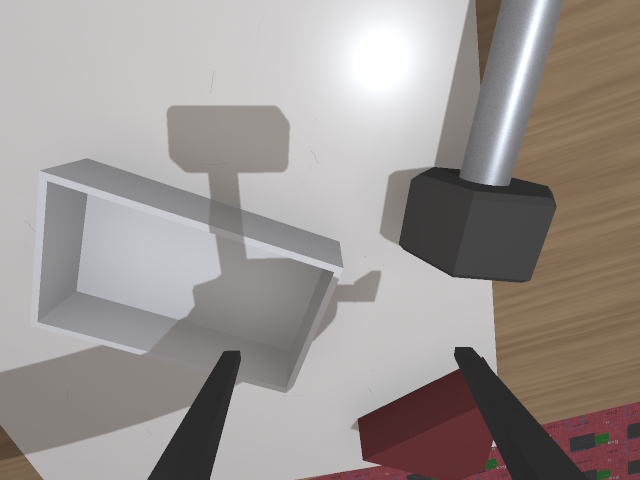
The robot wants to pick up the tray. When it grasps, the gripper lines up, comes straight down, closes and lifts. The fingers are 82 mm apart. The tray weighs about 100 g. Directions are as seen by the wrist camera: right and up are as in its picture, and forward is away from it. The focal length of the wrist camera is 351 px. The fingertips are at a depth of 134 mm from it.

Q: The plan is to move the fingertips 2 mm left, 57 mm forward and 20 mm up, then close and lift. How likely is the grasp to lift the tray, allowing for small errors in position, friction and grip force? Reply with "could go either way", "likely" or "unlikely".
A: unlikely
